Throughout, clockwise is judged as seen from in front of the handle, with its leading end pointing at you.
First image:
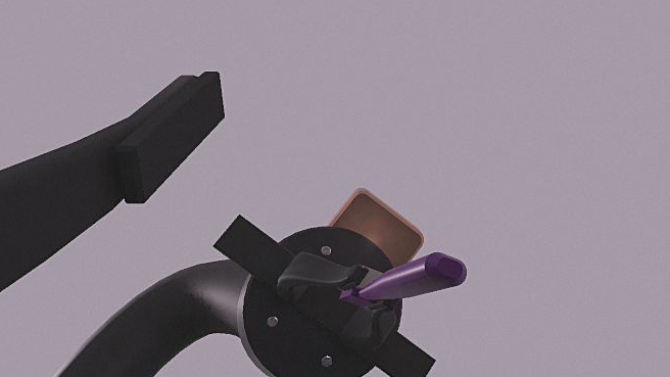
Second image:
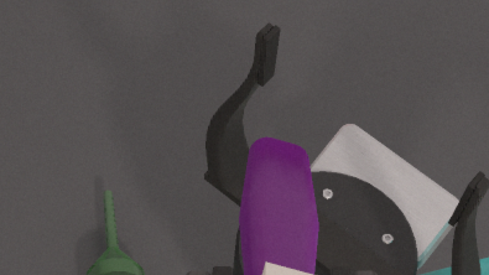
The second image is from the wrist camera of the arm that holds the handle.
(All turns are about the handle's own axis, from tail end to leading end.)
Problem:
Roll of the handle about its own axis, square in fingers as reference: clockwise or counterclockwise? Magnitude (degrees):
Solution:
Counterclockwise, 16°
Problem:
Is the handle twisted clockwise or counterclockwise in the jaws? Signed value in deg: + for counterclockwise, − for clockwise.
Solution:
16
